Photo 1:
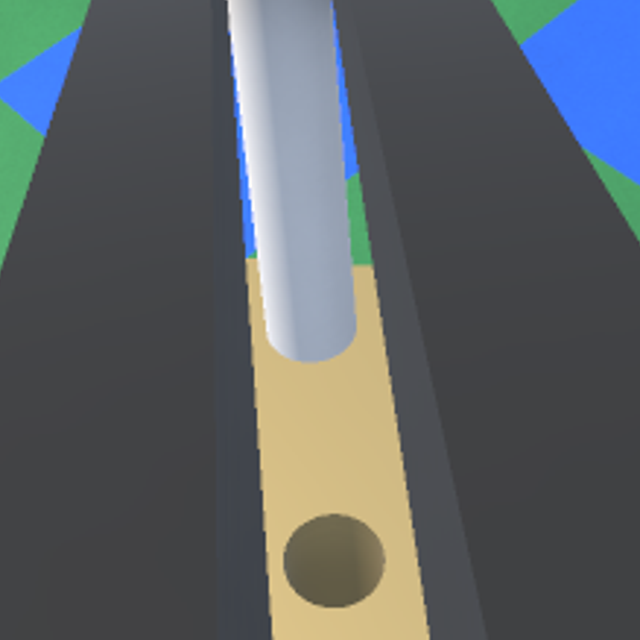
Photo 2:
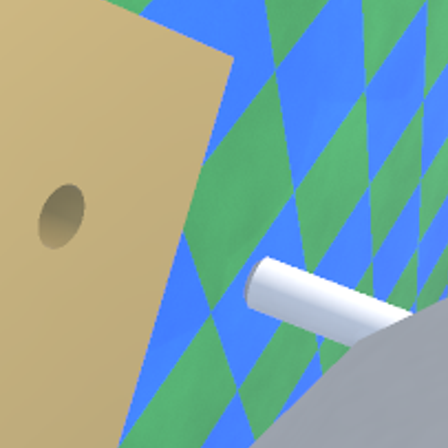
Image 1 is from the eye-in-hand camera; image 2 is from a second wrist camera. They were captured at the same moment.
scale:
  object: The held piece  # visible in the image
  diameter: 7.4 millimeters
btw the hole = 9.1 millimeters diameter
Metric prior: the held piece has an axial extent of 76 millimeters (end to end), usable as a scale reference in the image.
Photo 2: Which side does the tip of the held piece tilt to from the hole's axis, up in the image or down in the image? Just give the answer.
Down
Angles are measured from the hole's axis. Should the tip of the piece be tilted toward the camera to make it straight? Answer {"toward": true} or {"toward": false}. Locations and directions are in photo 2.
{"toward": false}
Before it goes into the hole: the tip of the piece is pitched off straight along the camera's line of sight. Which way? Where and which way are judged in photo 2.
Toward the lens
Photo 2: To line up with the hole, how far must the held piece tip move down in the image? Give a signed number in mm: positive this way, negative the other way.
2.2
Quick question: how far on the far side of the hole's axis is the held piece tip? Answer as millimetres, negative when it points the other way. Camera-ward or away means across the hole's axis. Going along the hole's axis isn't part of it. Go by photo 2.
5.6
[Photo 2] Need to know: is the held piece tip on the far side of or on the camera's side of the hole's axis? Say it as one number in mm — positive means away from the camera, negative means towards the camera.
5.6
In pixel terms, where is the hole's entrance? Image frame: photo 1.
(333, 560)
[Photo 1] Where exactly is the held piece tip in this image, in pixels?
(312, 334)
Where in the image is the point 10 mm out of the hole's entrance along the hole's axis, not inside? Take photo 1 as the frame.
(326, 500)
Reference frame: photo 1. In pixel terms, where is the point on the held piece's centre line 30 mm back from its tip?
(284, 54)
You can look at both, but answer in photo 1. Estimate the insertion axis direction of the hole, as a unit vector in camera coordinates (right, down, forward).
[0.12, 0.72, 0.68]
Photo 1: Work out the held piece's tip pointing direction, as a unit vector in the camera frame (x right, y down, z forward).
[0.11, 0.79, 0.60]
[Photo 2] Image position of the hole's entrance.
(62, 216)
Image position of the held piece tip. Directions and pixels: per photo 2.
(253, 280)
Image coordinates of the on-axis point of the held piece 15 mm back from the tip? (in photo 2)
(355, 320)
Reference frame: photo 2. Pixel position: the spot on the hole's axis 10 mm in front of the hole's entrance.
(127, 244)
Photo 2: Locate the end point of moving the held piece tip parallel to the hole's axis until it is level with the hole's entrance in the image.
(90, 211)
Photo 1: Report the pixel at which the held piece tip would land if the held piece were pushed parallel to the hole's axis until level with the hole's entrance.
(330, 499)
